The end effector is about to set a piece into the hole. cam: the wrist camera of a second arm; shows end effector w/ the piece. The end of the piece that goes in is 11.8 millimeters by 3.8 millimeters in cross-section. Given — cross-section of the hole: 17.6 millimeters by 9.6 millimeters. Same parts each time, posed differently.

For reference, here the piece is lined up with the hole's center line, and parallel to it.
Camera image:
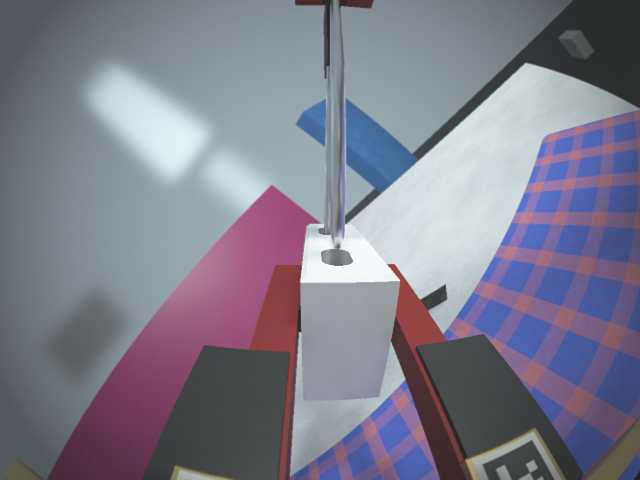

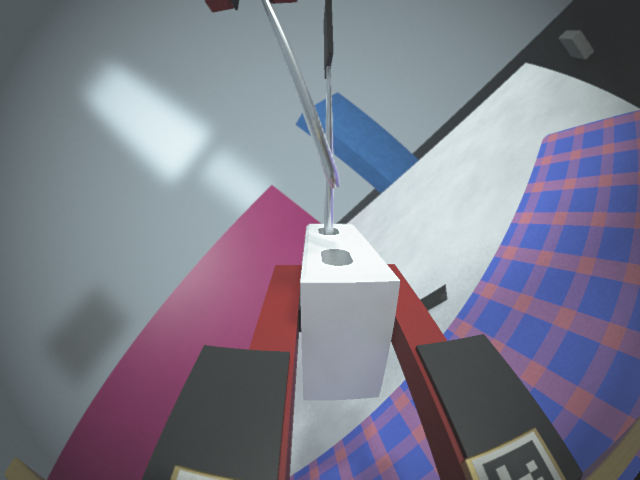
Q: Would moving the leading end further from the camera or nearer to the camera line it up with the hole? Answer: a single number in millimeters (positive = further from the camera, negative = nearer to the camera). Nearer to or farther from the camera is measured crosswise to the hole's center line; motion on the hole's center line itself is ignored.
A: -5
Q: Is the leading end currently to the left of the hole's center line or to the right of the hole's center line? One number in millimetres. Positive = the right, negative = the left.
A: -1
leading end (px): [335, 187]
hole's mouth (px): [336, 256]
